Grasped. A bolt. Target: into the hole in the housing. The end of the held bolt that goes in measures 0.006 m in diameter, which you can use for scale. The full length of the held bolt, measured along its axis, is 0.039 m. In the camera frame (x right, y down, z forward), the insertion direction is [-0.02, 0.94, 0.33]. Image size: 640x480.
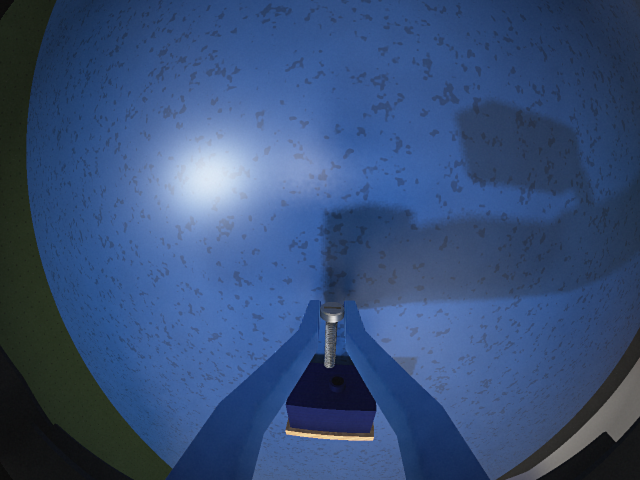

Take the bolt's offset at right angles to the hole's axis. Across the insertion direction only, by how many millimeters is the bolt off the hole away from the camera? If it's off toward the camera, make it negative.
+8.9 mm
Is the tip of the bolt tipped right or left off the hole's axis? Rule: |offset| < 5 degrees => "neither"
neither
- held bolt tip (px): x=329, y=364
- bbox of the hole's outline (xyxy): [331, 376, 344, 385]
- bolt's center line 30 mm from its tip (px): x=331, y=322
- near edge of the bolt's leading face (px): x=329, y=368
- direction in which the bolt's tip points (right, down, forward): [-0.04, 0.95, 0.32]
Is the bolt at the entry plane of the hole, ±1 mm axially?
no
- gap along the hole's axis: 3.6 mm
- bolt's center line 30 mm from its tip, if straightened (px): x=330, y=323
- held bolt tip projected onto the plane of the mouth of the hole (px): x=329, y=368
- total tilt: 1 degree
